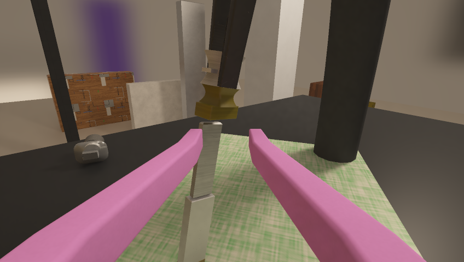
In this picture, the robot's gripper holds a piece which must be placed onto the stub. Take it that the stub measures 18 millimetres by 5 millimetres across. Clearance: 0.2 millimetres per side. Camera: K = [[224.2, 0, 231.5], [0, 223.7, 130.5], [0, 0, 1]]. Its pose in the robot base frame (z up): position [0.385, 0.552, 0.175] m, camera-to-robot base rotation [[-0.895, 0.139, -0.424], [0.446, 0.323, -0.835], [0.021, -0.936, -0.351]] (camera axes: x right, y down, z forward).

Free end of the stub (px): (211, 122)
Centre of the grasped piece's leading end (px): (216, 116)
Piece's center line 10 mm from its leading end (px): (218, 102)
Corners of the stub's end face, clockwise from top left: (201, 121), (218, 121), (220, 122), (203, 122)
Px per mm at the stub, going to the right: 1.3
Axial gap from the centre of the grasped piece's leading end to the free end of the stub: 6.5 mm
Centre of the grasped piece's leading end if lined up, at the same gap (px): (212, 113)
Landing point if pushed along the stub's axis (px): (214, 125)
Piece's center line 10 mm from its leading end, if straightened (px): (218, 102)

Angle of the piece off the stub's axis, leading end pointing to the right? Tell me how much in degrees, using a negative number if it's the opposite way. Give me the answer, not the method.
0

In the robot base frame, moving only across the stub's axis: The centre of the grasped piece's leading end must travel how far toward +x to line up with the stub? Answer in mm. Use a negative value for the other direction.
-1.6

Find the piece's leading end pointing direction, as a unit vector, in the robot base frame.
[0.18, 0.04, -0.98]

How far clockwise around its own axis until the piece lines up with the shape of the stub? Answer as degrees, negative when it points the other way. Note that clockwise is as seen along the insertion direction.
10

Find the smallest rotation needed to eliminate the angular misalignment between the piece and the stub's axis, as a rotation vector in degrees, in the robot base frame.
[0, 0, 0]

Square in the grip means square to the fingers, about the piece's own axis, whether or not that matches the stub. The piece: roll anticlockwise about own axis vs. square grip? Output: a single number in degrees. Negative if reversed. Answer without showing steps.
31

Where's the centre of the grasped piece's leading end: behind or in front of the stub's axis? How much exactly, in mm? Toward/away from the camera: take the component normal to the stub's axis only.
Can't tell exactly from this view: somewhere between 16.0 mm in front and 1.0 mm in front. I'd look again from closer, or from another side.

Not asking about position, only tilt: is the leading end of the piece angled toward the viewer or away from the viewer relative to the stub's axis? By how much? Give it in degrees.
0°

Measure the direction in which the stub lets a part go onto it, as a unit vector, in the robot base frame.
[0.18, 0.04, -0.98]

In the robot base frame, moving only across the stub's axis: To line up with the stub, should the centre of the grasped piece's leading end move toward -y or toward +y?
-y
